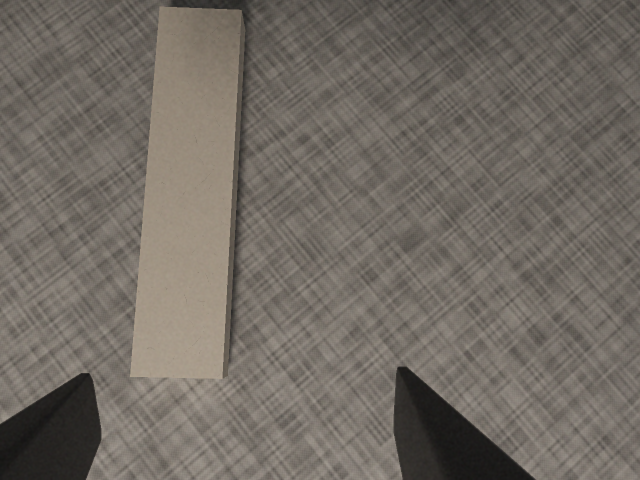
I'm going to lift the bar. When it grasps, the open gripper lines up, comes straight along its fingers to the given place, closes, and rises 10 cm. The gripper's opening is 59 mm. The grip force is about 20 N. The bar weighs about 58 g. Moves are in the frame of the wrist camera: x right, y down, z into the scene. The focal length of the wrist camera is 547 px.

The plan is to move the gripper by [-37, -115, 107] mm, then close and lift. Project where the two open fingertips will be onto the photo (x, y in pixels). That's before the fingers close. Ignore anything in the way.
[114, 30] and [265, 31]

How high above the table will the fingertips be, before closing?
10 mm

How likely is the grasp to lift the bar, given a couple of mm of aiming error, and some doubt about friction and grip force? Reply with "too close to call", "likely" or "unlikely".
likely

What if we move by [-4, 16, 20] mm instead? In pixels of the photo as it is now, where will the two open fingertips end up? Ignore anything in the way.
[116, 446] and [367, 439]

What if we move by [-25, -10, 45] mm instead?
[73, 322] and [285, 318]
